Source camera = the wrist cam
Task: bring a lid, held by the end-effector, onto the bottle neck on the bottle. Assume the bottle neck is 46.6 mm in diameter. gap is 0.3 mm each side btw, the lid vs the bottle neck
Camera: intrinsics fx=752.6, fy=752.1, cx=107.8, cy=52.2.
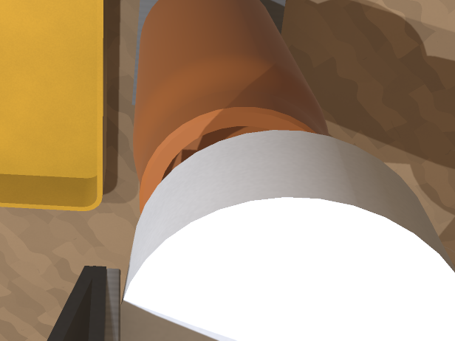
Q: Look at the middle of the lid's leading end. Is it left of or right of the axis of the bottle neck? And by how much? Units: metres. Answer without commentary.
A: Right, 0.0044 m

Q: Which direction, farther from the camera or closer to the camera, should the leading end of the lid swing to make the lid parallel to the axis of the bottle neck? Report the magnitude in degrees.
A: Closer, 1°

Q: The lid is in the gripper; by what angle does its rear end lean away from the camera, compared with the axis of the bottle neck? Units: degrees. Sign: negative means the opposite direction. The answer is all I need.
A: -1

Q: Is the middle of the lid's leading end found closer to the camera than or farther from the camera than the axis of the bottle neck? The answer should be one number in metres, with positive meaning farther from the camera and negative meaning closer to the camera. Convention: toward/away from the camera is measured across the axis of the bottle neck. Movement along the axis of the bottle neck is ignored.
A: -0.0085

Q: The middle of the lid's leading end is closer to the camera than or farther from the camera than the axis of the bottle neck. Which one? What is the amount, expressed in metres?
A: Closer, 0.0085 m

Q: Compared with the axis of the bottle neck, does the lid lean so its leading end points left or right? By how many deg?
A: Right, 4°

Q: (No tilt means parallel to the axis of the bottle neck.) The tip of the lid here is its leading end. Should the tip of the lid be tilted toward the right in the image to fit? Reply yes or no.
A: no

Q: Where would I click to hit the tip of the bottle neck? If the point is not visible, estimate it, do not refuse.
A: [241, 203]

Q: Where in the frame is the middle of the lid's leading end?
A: [280, 266]

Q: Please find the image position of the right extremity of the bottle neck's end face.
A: [340, 183]

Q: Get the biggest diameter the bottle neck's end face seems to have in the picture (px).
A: 199 px

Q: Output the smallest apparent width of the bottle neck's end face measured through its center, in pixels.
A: 175 px

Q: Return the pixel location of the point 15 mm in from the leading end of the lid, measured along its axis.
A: [287, 321]

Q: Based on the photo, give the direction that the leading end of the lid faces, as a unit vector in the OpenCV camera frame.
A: [0.14, -0.30, 0.94]

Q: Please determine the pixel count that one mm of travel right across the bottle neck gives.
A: 4.5

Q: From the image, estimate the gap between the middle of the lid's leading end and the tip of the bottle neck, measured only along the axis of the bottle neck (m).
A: 0.0386 m

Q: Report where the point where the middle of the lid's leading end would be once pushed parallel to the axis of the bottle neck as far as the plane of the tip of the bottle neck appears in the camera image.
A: [253, 166]

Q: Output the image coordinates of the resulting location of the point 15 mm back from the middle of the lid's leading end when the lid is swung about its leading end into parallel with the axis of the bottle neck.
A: [295, 322]
